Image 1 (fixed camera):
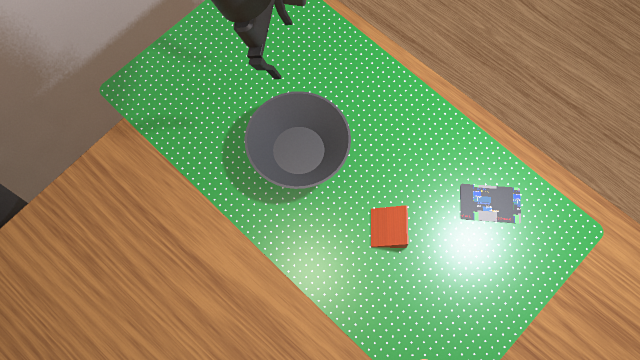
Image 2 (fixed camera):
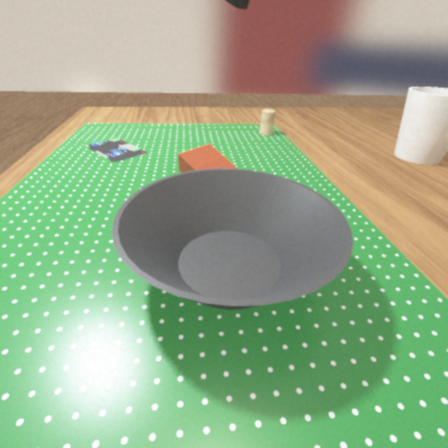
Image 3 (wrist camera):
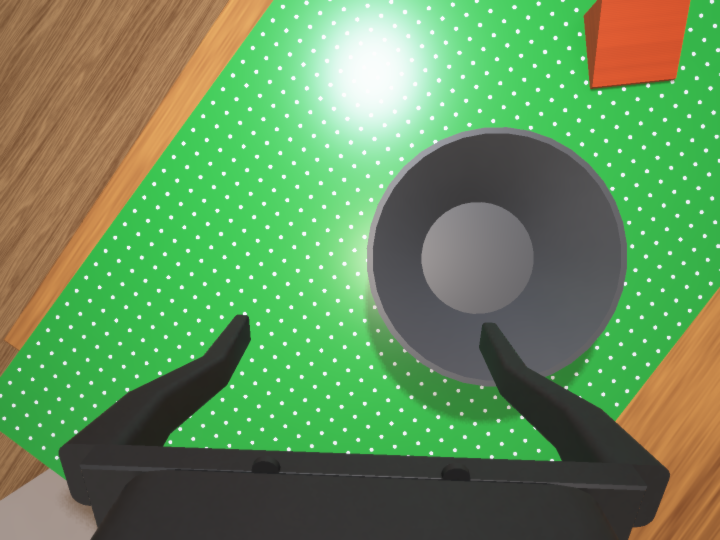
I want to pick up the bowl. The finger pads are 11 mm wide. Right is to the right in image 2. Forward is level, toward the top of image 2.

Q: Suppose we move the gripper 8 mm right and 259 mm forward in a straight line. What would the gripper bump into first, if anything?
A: Nothing
